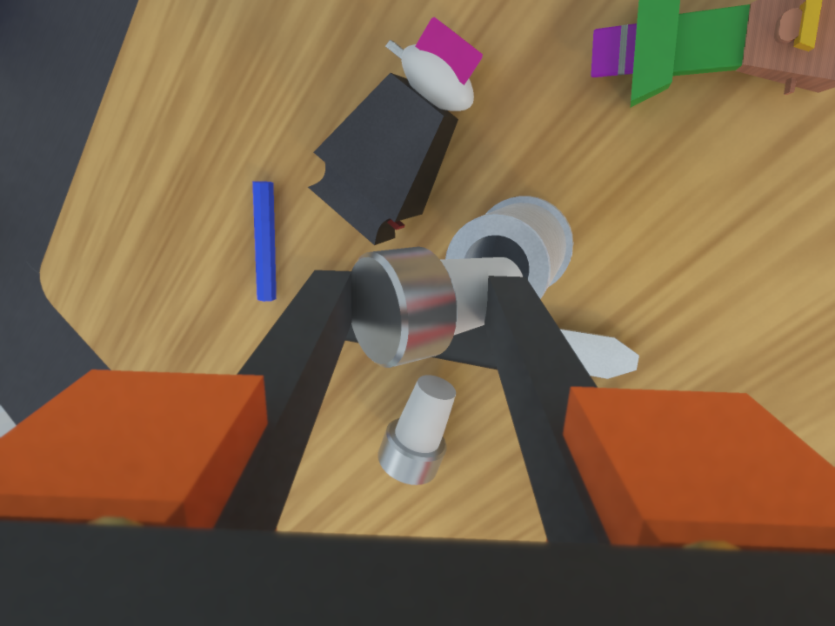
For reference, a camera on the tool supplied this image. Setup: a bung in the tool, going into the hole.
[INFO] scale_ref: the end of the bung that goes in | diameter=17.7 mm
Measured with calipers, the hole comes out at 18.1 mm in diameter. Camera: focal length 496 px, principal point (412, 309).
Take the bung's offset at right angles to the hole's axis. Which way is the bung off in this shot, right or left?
It's off to the right.

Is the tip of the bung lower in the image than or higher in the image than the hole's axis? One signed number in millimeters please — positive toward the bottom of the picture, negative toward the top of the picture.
2.4

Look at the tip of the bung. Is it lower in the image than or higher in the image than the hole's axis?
Lower
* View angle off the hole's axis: 18°

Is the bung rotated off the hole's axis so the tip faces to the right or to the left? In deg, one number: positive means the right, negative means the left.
34
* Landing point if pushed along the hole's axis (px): (510, 278)
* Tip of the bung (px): (503, 286)
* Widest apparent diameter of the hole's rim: 67 px
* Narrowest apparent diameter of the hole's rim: 64 px
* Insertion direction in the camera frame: [0.38, -0.27, 0.88]
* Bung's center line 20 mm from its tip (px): (439, 298)
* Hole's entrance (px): (495, 268)
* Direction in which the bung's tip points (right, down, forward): [0.83, -0.16, 0.53]
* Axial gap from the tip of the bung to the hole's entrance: 9.3 mm
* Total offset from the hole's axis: 5.0 mm
